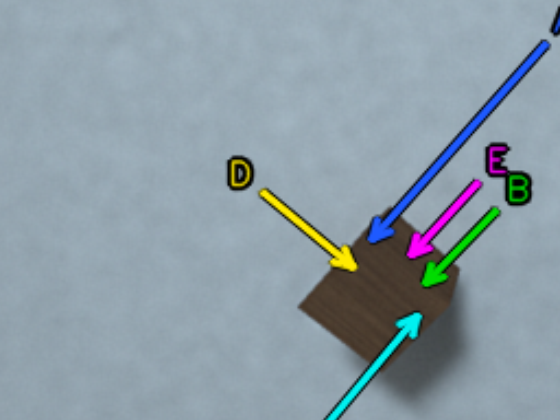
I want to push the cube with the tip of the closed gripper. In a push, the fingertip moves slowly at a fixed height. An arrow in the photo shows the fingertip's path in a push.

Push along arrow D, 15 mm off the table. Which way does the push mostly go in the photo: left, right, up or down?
right

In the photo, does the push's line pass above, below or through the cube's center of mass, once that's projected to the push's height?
Through it

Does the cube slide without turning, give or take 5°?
Yes
